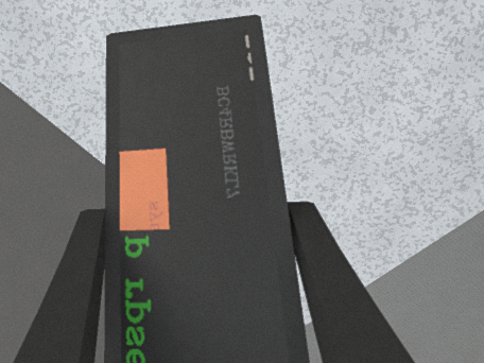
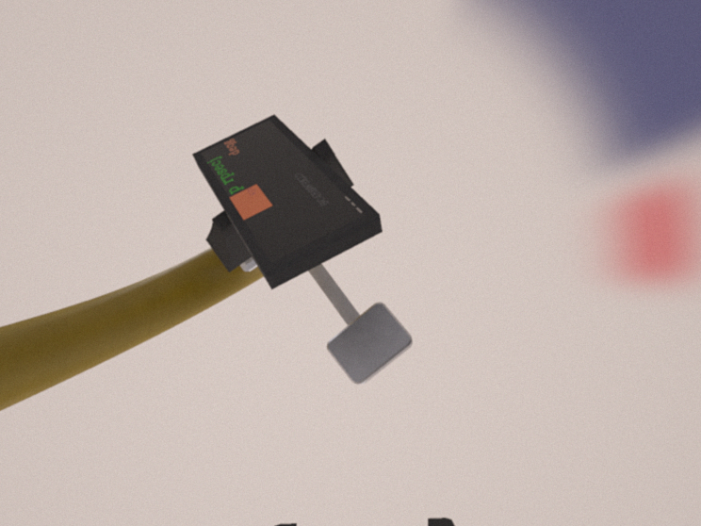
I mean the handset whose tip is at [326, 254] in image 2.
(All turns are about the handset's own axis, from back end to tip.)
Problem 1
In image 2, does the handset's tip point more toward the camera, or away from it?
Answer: toward
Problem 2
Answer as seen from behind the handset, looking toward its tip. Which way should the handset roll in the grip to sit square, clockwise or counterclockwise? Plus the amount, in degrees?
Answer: clockwise, 10°
